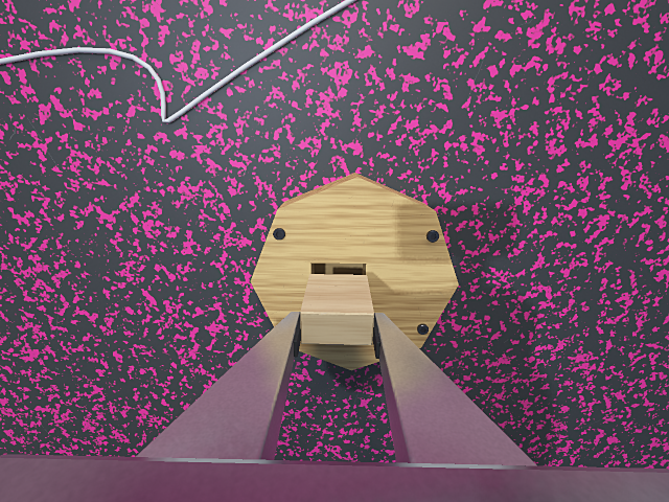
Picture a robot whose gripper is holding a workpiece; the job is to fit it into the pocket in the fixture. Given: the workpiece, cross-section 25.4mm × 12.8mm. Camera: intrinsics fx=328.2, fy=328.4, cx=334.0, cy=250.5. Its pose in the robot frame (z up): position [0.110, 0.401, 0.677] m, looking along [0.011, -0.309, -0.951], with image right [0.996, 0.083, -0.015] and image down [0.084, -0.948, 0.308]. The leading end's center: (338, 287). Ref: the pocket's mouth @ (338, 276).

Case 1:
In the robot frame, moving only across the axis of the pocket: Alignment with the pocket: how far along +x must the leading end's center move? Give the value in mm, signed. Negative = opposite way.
0.0

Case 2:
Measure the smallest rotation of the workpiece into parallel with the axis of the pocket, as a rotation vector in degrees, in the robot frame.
[0, 0, 0]

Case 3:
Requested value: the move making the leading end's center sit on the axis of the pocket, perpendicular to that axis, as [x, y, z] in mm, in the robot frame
[0.0, 0.3, 0.0]

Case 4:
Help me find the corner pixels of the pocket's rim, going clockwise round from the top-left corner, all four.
(310, 262), (366, 263), (365, 290), (311, 289)

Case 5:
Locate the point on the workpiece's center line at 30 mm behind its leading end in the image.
(337, 321)

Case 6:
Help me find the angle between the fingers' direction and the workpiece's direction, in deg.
0 degrees

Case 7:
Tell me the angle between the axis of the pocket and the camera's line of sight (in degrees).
22 degrees

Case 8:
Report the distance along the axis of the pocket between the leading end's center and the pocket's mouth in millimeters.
11.6 mm

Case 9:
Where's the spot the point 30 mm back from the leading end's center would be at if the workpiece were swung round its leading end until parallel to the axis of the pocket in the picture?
(337, 321)

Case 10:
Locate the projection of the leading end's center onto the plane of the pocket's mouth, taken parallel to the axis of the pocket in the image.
(338, 277)
